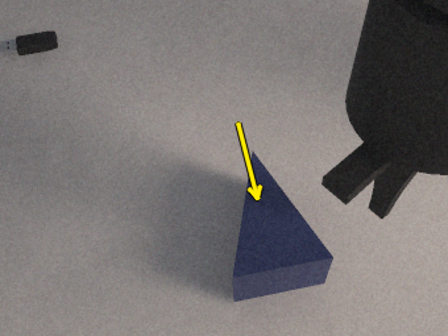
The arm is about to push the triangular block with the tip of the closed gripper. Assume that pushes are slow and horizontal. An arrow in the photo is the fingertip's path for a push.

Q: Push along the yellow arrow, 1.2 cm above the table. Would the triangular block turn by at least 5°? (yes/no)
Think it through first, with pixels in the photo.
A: The push goes from (238, 124) to (257, 198).
In the photo, it goes mostly down.
The center of mass is at (270, 239).
The push's line passes through the center of mass.
Pushing down, through the center of mass, slides it with almost no turn.
Answer: no
